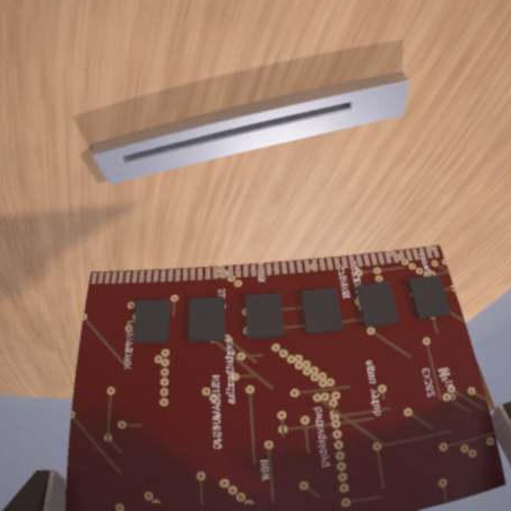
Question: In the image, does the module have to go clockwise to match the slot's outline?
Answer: No.

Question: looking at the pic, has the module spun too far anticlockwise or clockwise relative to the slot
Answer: clockwise

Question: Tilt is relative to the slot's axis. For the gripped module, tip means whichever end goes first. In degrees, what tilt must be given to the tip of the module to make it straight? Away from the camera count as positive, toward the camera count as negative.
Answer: -2°

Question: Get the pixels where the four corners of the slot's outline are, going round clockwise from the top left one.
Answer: (123, 157), (348, 103), (348, 109), (126, 162)

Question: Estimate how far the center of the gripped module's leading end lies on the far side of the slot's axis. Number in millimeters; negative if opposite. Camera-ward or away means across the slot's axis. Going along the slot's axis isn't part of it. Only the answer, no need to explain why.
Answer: -20.4

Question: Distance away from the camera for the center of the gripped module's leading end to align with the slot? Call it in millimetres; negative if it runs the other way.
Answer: 20.4

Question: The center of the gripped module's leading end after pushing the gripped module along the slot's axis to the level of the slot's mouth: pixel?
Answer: (227, 93)

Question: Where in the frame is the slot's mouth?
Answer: (235, 131)

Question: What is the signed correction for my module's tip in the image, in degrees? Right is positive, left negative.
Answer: -7°

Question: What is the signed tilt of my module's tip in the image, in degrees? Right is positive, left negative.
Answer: 7°

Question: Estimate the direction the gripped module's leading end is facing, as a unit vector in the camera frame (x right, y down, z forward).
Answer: [-0.07, -0.74, 0.66]

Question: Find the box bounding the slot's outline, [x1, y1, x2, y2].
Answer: [123, 103, 348, 162]

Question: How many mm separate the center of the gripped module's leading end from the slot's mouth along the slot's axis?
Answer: 74.6 mm

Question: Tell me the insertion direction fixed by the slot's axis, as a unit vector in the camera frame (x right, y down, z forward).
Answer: [-0.20, -0.75, 0.64]

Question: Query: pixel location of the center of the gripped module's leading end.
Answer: (265, 263)
